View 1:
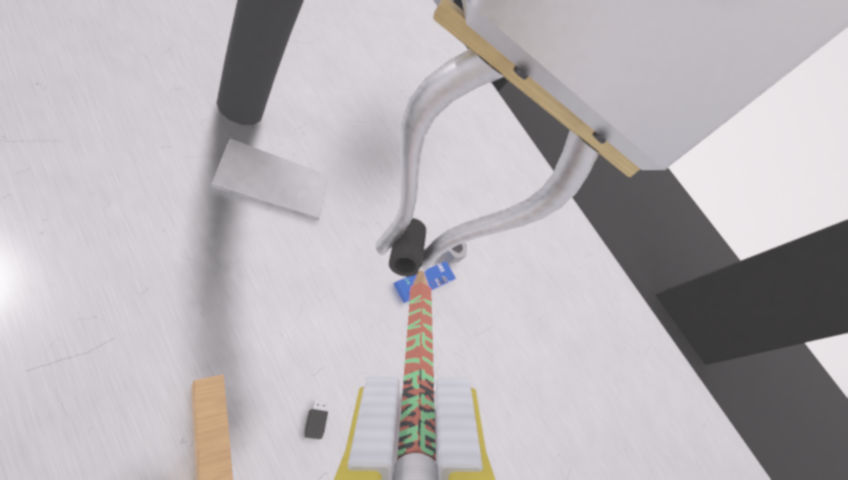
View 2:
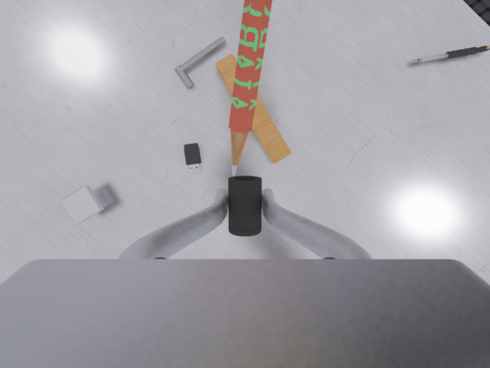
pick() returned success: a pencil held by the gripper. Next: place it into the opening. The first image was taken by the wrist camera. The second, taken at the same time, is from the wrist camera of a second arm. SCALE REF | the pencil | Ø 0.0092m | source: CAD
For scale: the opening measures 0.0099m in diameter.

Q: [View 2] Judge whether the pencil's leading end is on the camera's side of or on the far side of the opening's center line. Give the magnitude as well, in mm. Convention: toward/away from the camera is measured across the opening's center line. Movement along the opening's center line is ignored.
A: camera's side, 5.8 mm
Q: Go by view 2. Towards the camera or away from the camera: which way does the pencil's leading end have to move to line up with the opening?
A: away
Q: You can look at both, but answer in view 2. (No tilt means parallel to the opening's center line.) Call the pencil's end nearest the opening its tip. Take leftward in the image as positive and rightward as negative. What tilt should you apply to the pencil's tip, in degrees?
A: -7.7°
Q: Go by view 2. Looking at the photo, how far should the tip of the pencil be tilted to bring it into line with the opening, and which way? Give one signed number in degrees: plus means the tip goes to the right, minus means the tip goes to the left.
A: 7.7°
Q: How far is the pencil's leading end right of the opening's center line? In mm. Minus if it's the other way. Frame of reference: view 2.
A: -5.1
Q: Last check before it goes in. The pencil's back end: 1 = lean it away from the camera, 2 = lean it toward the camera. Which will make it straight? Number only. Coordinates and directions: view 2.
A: 1
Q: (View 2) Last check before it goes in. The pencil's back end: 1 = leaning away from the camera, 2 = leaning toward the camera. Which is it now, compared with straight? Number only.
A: 2
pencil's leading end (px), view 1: [421, 267]
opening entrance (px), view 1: [405, 265]
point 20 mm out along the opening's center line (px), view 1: [398, 301]
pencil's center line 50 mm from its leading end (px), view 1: [419, 338]
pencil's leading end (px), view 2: [233, 175]
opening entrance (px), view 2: [244, 178]
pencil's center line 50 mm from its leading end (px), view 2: [250, 54]
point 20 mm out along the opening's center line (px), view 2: [244, 133]
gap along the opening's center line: 2.5 mm
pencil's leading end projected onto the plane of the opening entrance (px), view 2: [233, 181]
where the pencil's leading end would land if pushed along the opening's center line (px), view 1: [421, 263]
